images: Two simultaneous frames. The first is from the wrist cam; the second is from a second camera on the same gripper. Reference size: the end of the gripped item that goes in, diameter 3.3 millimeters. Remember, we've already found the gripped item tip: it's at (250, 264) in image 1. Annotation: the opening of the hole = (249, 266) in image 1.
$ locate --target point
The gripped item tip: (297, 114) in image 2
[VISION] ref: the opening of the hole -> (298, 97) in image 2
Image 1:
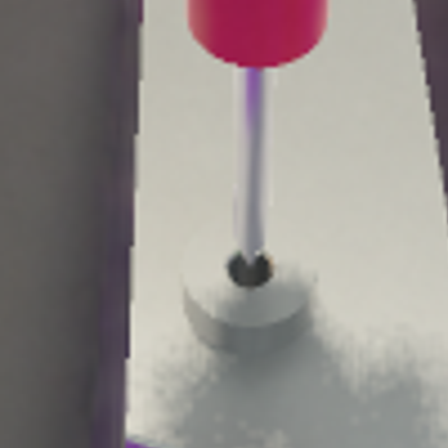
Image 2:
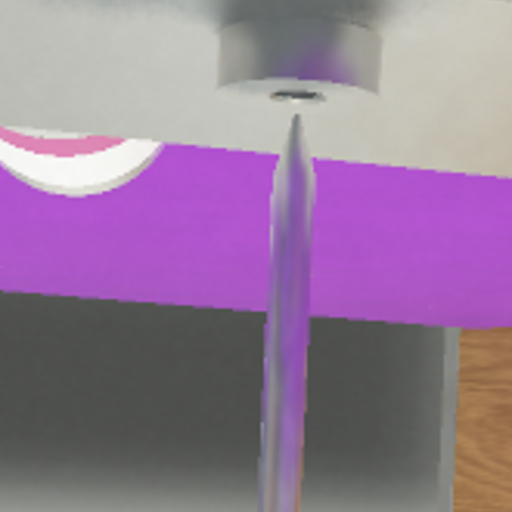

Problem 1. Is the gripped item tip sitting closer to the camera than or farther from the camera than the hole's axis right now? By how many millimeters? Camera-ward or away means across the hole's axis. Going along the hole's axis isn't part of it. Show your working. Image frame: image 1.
Image 1: leading end at (250, 264), hole at (249, 266)
Image 2: leading end at (297, 114), hole at (298, 97)
Let g be the gap along the axis, d the offset away from image 1's camera, and s the offset to the right in image 1
s ≈ 0.0 mm
In image 1 it looks 0.2 mm out along the axis: 0.56 g + 0.83 d = 0.2
In image 2 it looks 1.3 mm out along the axis: 0.98 g + 0.2 d - 0.01 s = 1.3
Solving: g = 1.5 mm, d = -0.8 mm
So: 0.8 mm closer
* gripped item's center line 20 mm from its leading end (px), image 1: (253, 129)
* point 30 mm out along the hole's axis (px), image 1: (255, 59)
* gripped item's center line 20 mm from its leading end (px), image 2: (285, 371)
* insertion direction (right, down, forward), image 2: [0.05, -1.00, 0.03]
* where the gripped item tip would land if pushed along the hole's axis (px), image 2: (298, 95)
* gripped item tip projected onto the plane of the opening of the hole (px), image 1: (249, 273)
